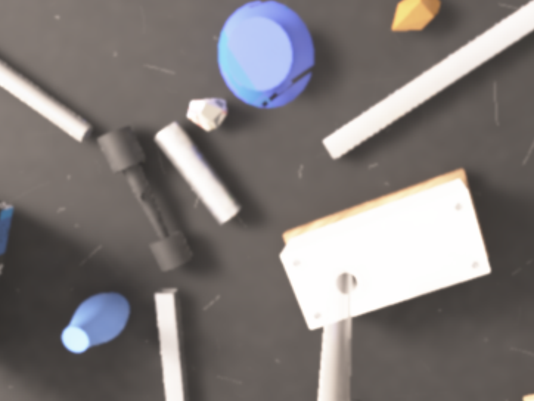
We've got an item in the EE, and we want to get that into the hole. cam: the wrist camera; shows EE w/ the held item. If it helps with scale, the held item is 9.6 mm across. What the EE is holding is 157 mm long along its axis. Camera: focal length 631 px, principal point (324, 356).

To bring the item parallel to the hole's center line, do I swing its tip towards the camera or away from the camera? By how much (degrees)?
Away, 12 degrees
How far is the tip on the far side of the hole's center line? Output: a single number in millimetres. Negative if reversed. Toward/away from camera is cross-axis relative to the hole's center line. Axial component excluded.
-10.1
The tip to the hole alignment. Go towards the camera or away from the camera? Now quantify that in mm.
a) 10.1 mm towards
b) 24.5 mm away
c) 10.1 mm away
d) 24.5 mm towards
c
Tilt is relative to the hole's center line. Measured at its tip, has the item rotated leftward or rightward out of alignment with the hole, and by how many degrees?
Leftward, 5°
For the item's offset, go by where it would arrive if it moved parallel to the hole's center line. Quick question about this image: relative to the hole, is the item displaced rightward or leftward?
It's displaced leftward.
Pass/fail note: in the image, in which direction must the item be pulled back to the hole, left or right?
Right
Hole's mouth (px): (346, 283)
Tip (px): (340, 277)
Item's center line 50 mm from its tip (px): (336, 347)
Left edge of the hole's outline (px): (334, 280)
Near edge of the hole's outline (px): (349, 272)
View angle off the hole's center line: 17 degrees
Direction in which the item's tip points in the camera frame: [0.04, -0.59, 0.81]
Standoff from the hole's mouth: 26.6 mm
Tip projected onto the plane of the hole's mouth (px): (344, 261)
